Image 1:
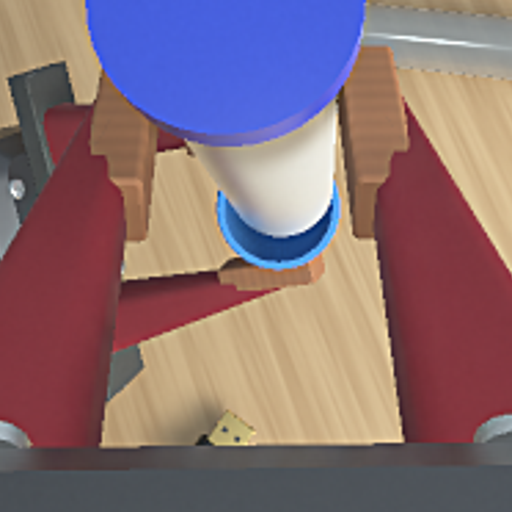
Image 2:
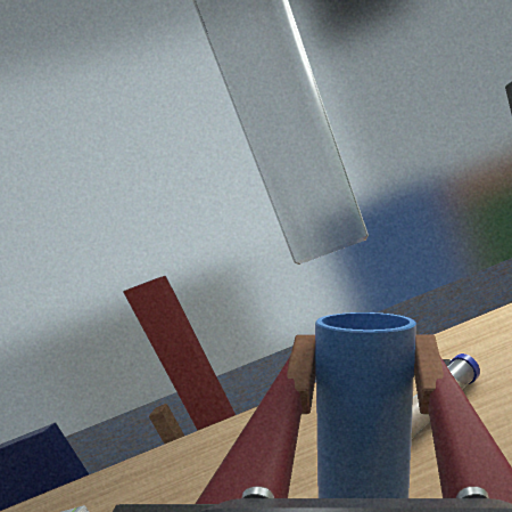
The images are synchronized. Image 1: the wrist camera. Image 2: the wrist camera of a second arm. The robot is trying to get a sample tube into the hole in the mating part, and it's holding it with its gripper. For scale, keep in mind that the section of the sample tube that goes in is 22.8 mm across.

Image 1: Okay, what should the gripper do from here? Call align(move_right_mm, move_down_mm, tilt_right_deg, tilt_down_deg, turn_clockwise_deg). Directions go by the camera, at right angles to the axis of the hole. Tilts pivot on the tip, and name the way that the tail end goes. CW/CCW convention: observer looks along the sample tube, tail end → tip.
align(0.0, 10.1, 4, 20, 0)
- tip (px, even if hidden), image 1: (280, 183)
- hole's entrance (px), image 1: (278, 208)
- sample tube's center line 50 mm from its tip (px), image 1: (268, 142)
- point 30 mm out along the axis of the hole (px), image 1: (282, 242)
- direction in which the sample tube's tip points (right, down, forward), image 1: [0.07, 0.25, 0.96]
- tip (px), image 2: (332, 252)
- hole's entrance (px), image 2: (365, 320)
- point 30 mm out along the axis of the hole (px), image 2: (367, 214)
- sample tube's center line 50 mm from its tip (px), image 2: (265, 70)
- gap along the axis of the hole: 19.4 mm
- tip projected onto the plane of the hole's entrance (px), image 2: (332, 318)
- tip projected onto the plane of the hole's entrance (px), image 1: (278, 166)
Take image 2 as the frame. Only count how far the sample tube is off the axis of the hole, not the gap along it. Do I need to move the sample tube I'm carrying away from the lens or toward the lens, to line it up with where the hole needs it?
I need to move it toward the lens.
